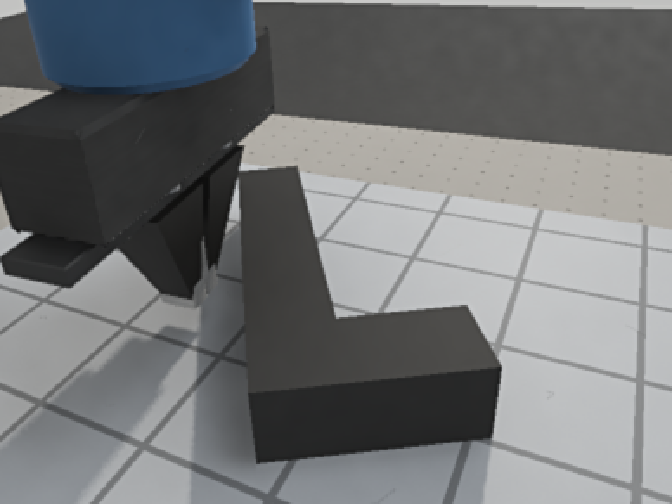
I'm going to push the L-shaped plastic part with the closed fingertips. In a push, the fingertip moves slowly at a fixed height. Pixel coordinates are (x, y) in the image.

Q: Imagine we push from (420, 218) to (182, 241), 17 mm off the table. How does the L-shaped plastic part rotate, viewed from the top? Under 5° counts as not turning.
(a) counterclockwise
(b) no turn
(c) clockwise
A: a
